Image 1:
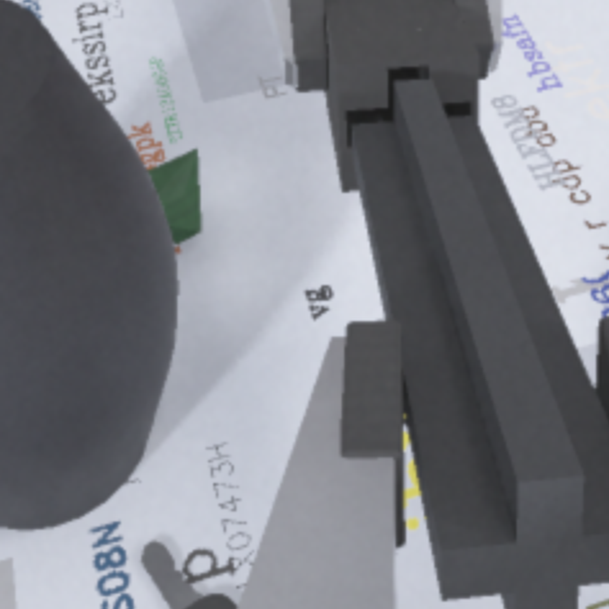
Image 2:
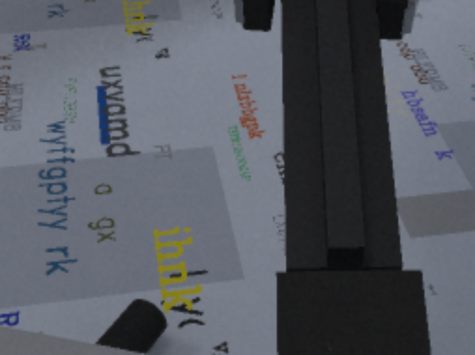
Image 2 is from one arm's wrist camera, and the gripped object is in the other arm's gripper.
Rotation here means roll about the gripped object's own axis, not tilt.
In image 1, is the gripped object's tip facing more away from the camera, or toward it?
away
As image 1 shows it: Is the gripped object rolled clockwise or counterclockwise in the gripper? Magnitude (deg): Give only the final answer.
0.0 deg
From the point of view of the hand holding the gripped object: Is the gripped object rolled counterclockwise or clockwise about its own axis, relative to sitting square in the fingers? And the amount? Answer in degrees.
0.0 deg
